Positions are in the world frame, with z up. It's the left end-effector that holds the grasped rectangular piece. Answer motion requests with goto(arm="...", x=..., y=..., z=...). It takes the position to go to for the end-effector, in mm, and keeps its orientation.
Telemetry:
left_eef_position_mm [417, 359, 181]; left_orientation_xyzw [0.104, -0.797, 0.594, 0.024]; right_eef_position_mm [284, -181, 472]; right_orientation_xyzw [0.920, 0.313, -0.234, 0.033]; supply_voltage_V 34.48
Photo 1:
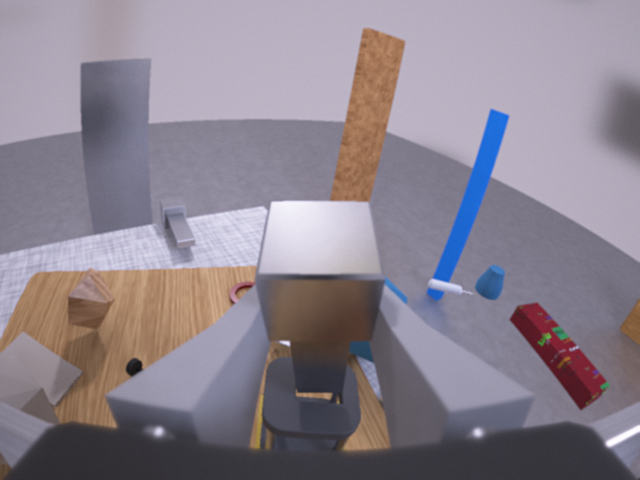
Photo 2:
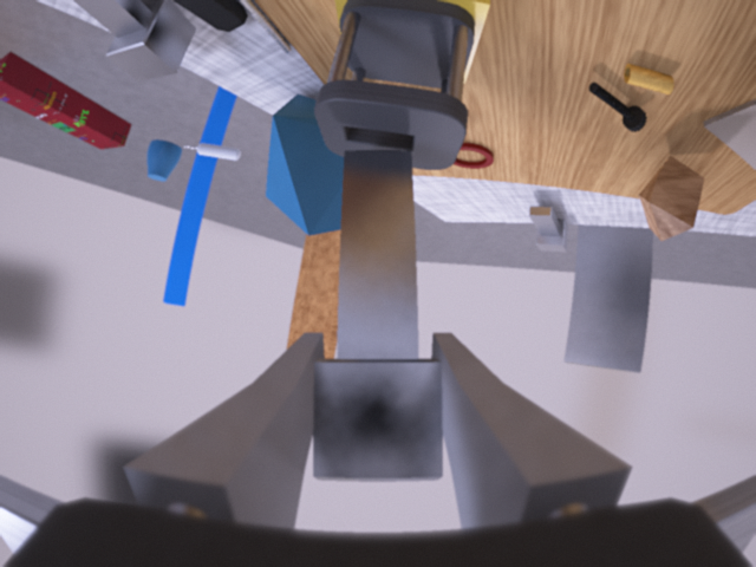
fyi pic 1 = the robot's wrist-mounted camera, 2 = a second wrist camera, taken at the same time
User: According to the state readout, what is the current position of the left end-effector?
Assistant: [417, 359, 181]

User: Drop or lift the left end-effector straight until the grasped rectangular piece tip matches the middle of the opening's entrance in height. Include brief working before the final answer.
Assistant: Now at [417, 359, 181]
Move by [0, 0, -7]
x: 417 + 0 = 417
y: 359 + 0 = 359
z: 181 - 7 = 174
Answer: goto(arm="left", x=417, y=359, z=174)
